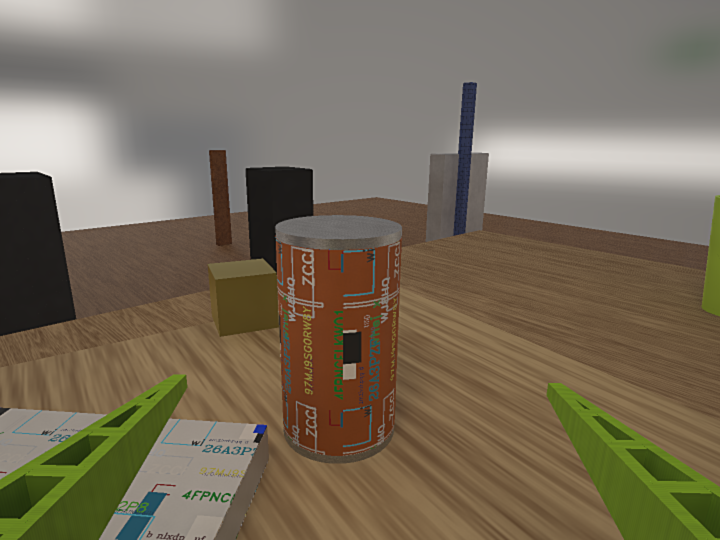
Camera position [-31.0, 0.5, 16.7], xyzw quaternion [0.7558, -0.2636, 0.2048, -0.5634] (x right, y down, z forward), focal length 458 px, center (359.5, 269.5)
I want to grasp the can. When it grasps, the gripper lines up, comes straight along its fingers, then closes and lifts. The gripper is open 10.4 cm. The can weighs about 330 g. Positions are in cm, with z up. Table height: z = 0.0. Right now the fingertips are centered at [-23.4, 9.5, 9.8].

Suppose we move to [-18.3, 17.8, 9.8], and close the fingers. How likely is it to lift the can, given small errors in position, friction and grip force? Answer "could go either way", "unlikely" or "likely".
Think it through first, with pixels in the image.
Open fingertips: [233, 279] and [444, 283]
Their height above the table: 9.8 cm
Way in: clear.
The fingers overlap it by 1.0 cm from their tips.
They meet a corner or a slope.
That's too steep for friction to hold.
Answer: unlikely
